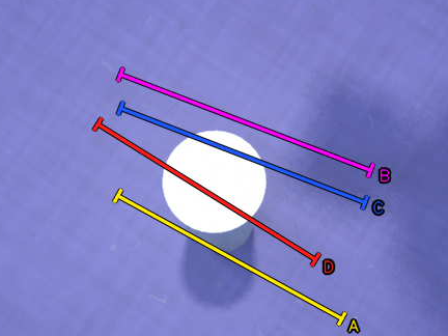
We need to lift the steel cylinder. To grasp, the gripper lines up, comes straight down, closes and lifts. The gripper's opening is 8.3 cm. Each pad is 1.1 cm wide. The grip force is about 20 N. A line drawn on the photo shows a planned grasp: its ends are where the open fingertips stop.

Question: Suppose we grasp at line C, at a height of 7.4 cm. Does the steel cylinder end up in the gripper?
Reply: No
